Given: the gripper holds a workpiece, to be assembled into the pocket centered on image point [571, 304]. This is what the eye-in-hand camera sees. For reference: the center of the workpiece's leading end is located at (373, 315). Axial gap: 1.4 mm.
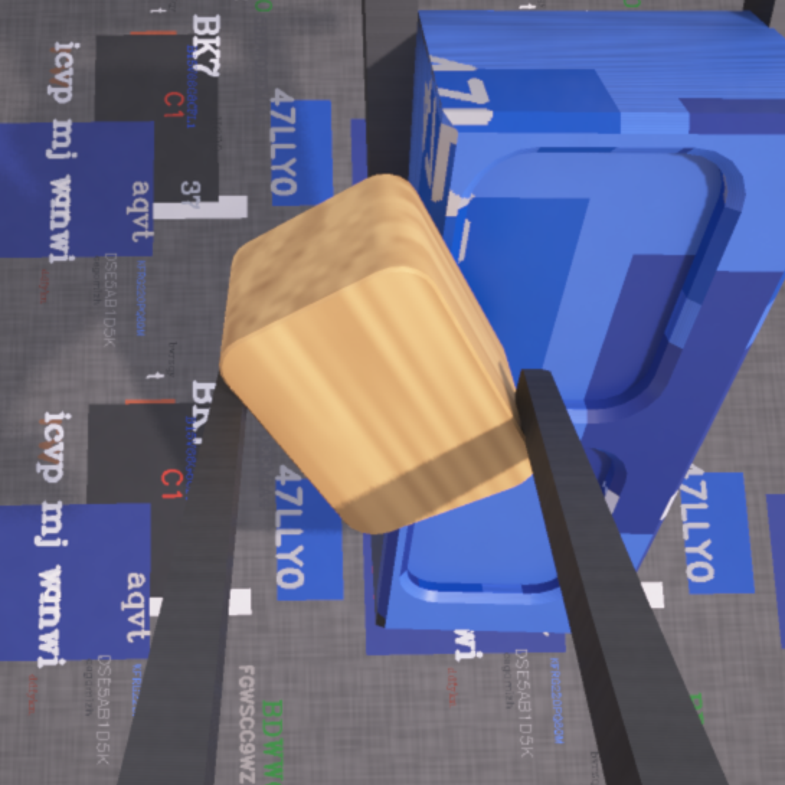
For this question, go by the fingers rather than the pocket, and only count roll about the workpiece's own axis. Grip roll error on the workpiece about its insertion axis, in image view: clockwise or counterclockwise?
counterclockwise

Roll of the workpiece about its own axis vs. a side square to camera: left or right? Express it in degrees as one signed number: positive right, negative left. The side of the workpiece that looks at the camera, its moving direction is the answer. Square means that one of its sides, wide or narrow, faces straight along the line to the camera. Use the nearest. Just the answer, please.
-22

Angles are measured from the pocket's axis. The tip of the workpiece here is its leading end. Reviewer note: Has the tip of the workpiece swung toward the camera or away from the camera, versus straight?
The tip has swung 2° away from the camera.

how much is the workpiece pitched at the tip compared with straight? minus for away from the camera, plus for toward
-2°

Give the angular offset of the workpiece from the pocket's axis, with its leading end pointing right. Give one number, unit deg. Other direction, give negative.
-1

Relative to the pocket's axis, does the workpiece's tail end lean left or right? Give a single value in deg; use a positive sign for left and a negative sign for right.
-1

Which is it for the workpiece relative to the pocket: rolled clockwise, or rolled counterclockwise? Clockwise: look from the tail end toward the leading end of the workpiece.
counterclockwise

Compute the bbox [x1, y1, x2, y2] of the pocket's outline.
[435, 157, 751, 417]

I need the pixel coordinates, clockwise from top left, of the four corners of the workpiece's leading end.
(222, 257), (397, 163), (511, 367), (355, 432)

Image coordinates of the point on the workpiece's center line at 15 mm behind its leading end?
(379, 368)

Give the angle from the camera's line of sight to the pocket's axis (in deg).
41

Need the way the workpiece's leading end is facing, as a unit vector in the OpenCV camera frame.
[0.02, -0.65, 0.76]

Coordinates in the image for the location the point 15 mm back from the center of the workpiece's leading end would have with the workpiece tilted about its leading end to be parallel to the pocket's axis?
(378, 372)

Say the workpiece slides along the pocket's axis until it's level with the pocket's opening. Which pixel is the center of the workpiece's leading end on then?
(373, 310)

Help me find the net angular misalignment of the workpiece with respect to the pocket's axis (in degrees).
3
